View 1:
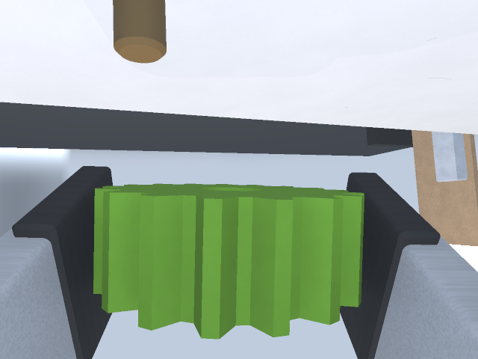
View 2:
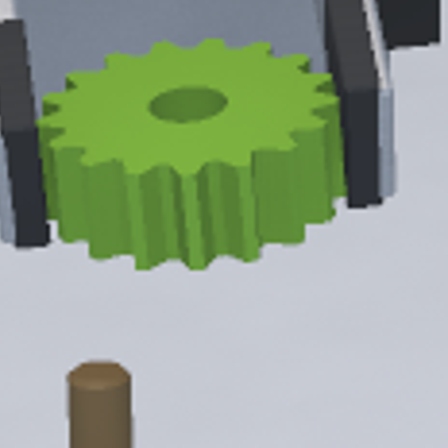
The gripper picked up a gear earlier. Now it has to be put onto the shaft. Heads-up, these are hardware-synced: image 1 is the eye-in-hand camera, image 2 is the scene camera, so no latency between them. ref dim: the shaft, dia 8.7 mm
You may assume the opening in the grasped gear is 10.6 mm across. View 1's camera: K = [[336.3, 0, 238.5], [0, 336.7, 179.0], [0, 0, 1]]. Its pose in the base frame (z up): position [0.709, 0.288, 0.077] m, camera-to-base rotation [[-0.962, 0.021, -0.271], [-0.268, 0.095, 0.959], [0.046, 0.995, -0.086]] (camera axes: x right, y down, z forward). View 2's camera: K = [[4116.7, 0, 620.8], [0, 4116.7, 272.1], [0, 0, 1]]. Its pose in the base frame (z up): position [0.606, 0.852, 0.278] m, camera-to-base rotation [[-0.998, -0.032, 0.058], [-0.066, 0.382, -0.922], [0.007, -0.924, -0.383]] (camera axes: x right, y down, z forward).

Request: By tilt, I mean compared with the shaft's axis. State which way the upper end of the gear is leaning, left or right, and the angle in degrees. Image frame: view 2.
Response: Left, 3 degrees
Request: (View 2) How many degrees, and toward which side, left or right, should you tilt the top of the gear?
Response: 3 degrees, right
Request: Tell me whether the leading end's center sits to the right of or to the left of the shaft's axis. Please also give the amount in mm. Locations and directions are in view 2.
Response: right, 14.3 mm
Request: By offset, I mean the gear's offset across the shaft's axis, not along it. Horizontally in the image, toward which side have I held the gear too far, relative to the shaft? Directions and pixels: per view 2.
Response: The right.
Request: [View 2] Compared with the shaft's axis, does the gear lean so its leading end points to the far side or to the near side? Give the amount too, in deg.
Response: far side, 7 degrees
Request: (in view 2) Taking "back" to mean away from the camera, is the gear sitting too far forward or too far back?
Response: too far back
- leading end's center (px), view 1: [231, 188]
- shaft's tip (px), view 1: [140, 54]
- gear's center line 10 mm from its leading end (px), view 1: [230, 251]
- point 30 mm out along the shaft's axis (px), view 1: [144, 232]
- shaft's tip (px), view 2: [98, 370]
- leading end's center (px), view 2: [197, 198]
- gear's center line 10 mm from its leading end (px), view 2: [190, 132]
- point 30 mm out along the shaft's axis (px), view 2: [89, 165]
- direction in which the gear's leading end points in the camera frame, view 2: [0.04, 0.87, 0.49]
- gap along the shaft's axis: 23.7 mm
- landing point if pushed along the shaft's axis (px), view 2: [202, 358]
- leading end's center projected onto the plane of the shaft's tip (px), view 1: [225, 46]
